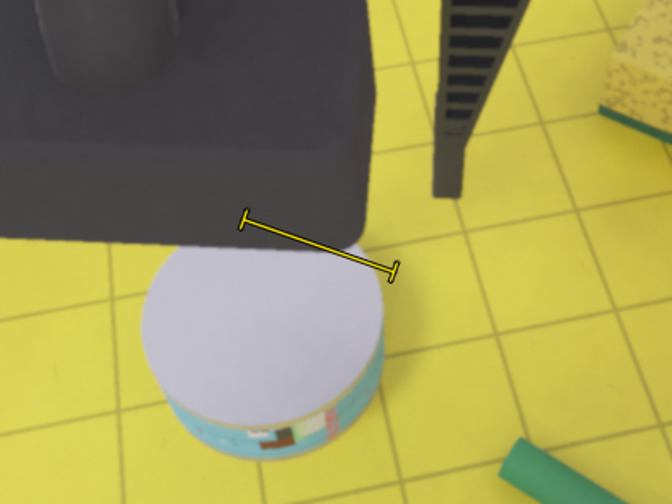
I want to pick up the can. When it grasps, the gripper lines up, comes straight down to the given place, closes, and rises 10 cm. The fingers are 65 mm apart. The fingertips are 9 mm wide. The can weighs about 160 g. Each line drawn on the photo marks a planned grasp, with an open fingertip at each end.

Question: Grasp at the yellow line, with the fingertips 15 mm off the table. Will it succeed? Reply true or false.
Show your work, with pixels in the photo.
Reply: Open fingertips: [243, 219] and [393, 272]
Way in: clear.
The fingers overlap it by 20 mm from their tips.
They meet a corner or a slope.
That's too steep for friction to hold.
Answer: false
